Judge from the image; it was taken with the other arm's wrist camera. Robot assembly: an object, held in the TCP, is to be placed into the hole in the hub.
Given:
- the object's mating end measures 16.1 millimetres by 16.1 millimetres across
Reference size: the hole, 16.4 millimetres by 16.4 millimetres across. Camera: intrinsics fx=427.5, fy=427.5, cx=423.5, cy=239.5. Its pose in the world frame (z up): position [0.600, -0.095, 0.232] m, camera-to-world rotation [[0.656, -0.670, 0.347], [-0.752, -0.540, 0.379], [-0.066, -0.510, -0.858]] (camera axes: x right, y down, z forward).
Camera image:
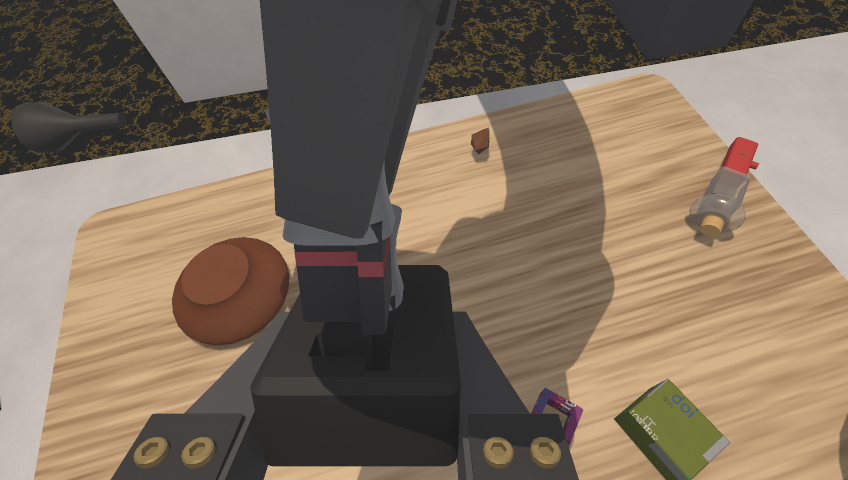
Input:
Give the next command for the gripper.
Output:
It's lined up and straight, so guide it straight in.
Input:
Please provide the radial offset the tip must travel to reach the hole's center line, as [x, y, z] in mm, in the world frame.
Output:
[0.1, -0.1, 0.0]
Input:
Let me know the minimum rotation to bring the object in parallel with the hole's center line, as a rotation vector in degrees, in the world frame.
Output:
[0, 0, 0]
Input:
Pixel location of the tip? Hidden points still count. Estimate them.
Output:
(348, 312)
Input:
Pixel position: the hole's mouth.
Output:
(352, 344)
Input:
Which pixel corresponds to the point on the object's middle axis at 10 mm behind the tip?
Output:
(345, 266)
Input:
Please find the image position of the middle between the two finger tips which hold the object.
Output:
(341, 205)
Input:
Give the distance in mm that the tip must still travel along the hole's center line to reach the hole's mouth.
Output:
7.8 mm
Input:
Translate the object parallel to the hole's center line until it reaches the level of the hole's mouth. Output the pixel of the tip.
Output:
(351, 344)
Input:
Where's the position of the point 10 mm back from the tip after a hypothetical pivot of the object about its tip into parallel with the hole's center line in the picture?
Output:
(345, 266)
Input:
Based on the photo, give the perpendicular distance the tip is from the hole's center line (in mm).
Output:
0.1
